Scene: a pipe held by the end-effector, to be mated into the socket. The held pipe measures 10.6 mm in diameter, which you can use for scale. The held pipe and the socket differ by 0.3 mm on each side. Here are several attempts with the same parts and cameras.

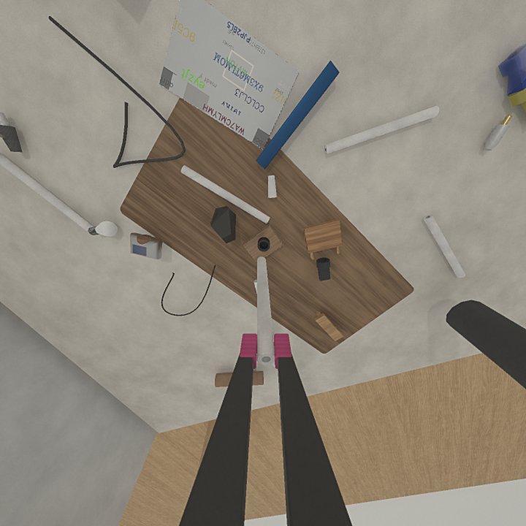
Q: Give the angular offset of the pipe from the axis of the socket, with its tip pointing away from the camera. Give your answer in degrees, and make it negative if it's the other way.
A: -1
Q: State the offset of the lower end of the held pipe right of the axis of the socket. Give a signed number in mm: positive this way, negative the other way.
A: -2.3
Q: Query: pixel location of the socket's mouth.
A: (263,245)
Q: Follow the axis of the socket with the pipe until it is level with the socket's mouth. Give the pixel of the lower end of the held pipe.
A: (262,247)

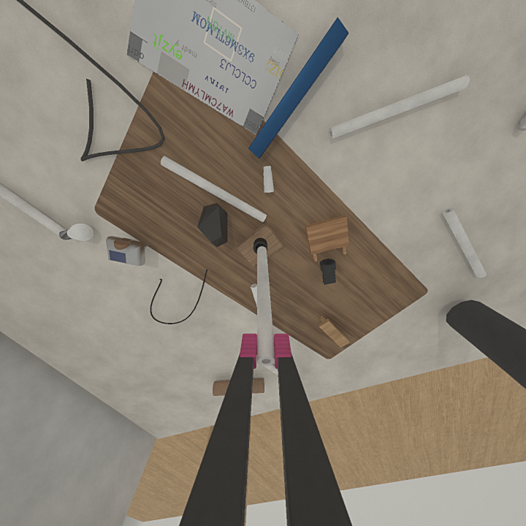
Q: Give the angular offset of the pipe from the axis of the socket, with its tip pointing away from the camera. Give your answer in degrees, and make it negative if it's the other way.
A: -6
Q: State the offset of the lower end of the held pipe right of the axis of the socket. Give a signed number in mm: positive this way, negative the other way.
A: 2.0
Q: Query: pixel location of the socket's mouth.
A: (260,248)
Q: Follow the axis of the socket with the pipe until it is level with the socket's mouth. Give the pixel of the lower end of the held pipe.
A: (262,245)

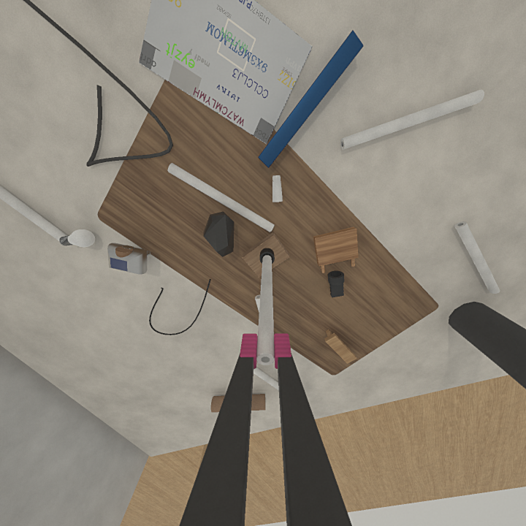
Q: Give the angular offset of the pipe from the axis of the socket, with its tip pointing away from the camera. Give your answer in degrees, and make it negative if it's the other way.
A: -3
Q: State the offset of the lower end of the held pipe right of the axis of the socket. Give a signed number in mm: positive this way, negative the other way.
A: 0.0
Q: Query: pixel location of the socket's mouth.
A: (267,258)
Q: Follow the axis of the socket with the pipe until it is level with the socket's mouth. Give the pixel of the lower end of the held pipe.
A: (267,258)

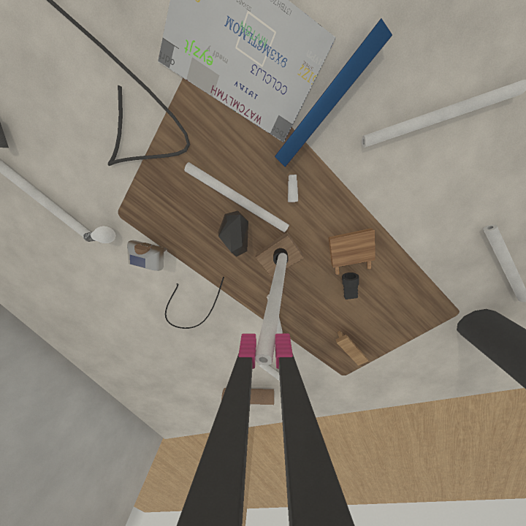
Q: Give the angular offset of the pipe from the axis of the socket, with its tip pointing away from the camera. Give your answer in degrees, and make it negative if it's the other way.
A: -2
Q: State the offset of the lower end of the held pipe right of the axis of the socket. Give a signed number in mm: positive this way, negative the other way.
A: 2.6
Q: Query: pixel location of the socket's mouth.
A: (280,259)
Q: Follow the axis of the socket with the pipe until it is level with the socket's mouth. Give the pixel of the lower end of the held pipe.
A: (282,256)

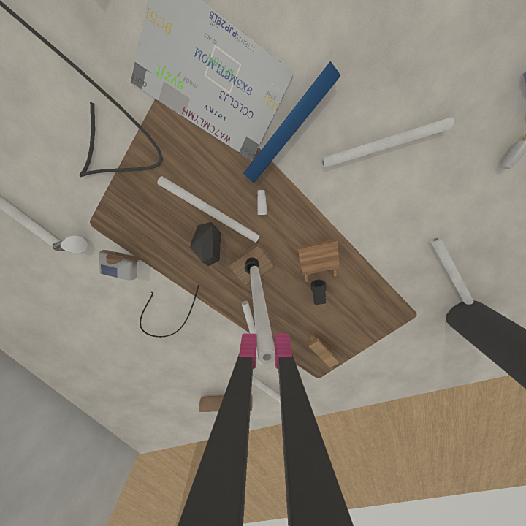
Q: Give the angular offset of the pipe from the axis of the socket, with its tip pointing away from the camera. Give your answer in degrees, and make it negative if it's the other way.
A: 5
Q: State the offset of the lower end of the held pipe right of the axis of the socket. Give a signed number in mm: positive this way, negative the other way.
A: 3.6
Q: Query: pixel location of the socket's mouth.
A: (251,268)
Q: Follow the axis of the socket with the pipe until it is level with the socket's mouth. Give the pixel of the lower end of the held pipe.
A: (254,267)

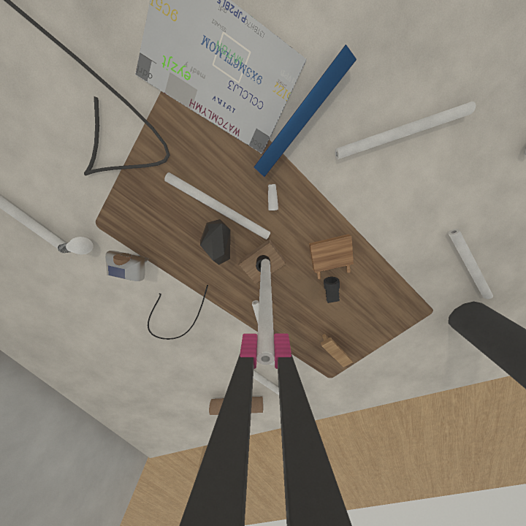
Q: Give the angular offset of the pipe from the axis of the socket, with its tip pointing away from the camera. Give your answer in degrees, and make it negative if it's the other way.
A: 0
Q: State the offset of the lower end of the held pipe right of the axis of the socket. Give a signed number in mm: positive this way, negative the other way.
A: 2.9
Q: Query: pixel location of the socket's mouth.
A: (263,266)
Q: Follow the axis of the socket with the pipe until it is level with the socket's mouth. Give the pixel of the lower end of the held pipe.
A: (265,262)

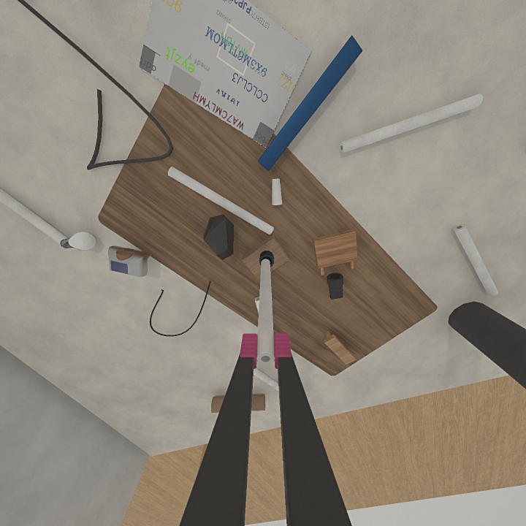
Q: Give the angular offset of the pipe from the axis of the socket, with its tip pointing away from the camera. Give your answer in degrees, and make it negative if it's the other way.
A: 0
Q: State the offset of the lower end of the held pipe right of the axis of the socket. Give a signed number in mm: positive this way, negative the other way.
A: -1.3
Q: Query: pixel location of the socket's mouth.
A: (266,261)
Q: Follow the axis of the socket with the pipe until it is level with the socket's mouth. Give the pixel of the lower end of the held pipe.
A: (265,262)

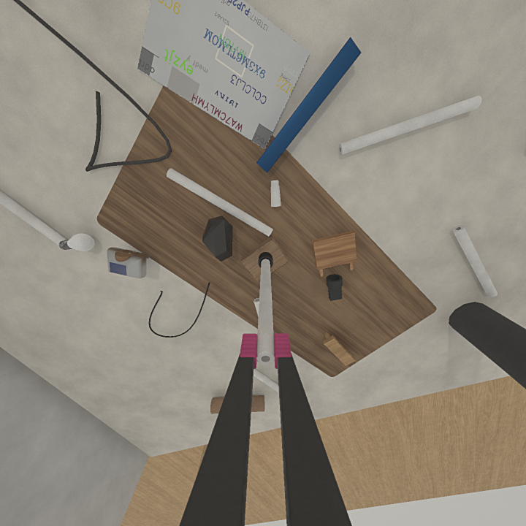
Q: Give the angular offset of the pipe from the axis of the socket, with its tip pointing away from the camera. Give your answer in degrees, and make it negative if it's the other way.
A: 0
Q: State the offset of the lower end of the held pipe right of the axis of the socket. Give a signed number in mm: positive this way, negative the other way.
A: 0.0
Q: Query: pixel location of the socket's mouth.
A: (265,263)
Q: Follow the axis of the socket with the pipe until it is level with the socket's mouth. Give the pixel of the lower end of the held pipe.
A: (265,263)
